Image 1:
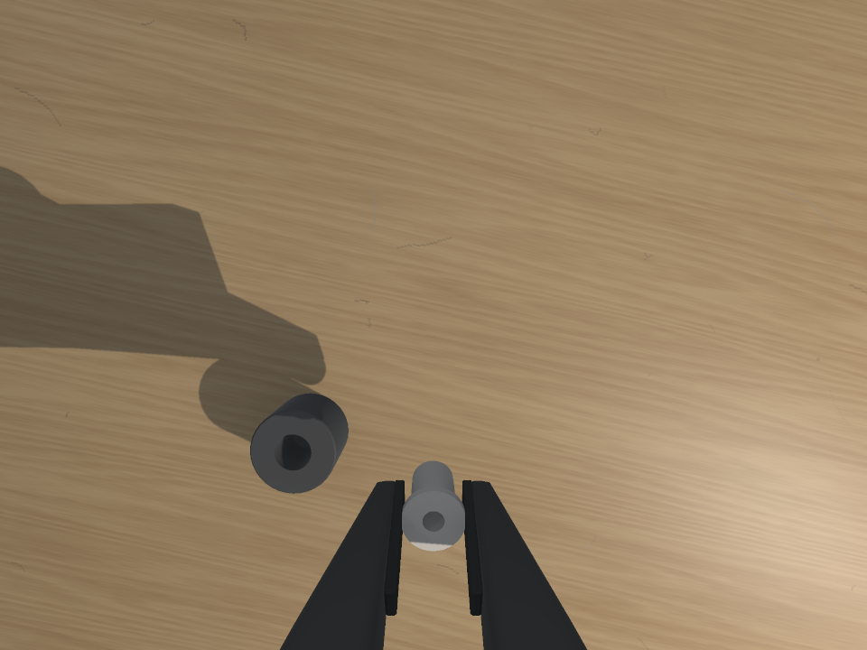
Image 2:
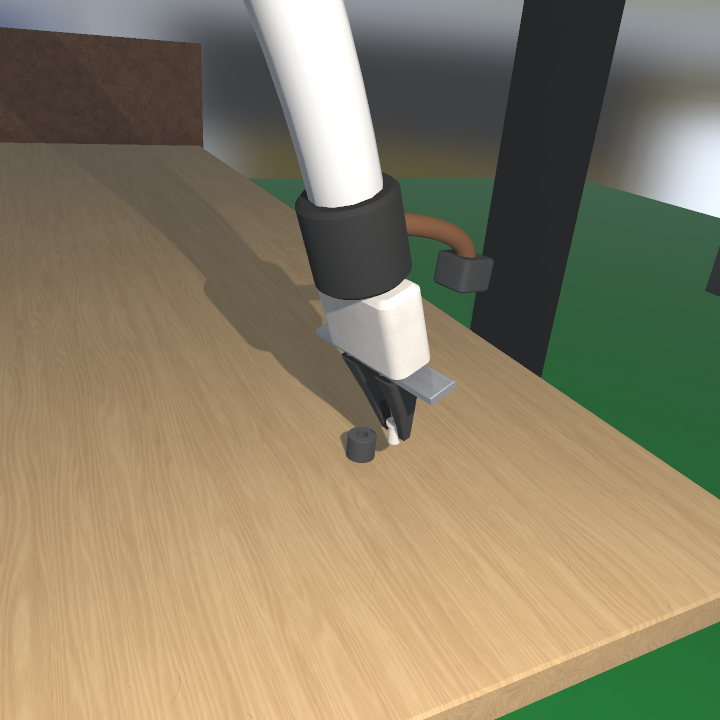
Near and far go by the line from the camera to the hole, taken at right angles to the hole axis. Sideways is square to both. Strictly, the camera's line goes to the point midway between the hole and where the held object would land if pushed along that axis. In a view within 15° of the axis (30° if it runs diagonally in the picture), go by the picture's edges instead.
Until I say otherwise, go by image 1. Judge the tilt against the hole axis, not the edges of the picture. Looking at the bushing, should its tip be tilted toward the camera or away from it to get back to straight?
away

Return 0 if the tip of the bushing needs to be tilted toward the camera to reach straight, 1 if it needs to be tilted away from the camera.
1

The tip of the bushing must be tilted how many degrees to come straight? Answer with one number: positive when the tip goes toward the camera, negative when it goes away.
-4°

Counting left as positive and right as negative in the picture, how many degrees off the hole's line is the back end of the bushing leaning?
-2°

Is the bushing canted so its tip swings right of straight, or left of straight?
Left

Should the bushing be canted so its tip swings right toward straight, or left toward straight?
Right

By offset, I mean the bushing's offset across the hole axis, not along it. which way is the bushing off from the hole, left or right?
right

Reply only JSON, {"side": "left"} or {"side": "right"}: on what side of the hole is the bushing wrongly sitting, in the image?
{"side": "right"}
